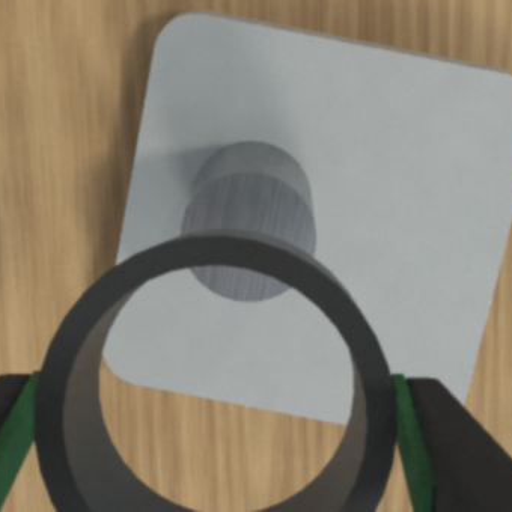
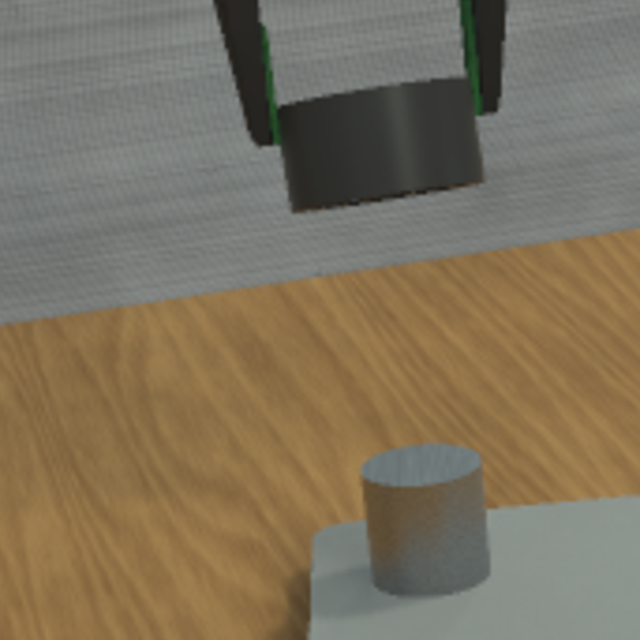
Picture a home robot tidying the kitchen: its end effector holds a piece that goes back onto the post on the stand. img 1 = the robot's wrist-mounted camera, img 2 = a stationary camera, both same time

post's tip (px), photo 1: (248, 237)
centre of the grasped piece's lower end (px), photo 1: (225, 382)
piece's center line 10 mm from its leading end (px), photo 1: (219, 400)
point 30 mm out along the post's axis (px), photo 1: (242, 308)
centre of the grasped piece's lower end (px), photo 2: (388, 198)
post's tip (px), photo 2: (420, 464)
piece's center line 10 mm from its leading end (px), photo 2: (379, 142)
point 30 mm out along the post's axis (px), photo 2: (406, 312)
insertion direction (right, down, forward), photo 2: [0.09, 0.89, 0.45]
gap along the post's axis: 51.8 mm
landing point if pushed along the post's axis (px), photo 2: (414, 465)
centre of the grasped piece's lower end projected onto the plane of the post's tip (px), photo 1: (241, 238)
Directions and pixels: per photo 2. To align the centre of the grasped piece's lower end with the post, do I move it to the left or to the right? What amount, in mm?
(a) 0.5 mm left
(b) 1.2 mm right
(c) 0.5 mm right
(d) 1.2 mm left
b
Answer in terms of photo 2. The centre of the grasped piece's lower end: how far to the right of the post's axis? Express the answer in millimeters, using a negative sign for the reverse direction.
-1.2
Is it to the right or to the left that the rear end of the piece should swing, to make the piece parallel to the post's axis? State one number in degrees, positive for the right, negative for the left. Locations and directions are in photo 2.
3
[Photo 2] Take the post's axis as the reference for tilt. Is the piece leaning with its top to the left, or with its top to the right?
Top to the left
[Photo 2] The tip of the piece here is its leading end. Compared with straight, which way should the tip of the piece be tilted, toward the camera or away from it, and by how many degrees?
Away from the camera, 16°
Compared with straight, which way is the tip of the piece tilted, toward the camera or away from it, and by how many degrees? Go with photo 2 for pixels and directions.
Toward the camera, 16°
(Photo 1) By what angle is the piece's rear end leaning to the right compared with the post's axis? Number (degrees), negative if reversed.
-2
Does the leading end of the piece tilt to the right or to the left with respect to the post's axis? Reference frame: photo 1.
right
